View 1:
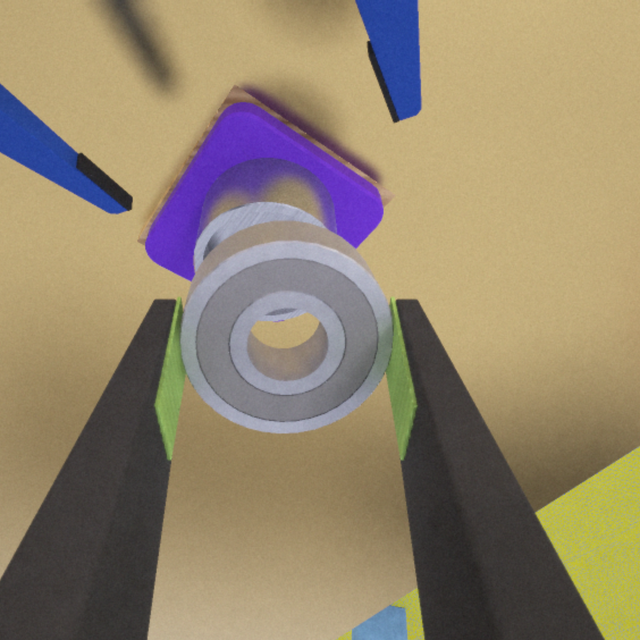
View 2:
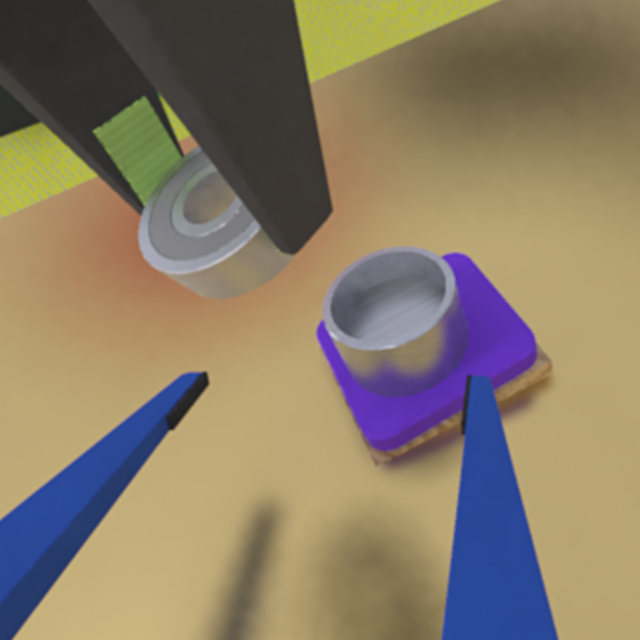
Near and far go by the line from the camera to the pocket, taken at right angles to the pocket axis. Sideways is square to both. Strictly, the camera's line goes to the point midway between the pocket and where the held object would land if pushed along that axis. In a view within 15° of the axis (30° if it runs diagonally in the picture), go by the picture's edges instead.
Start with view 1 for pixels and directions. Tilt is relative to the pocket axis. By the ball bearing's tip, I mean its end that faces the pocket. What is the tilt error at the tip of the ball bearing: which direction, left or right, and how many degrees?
Left, 3°

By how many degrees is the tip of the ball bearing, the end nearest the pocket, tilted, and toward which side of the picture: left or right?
3° to the left

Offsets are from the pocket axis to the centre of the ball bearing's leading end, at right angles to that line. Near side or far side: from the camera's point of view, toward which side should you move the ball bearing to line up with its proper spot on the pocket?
Far side

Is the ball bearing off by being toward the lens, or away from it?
Toward the lens, 31.1 mm.

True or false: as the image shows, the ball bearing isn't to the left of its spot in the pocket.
True

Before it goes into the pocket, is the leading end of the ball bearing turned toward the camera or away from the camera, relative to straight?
away

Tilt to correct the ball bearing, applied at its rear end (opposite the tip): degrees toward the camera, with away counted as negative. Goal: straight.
-17°

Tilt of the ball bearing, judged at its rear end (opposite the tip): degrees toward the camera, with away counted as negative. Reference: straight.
17°
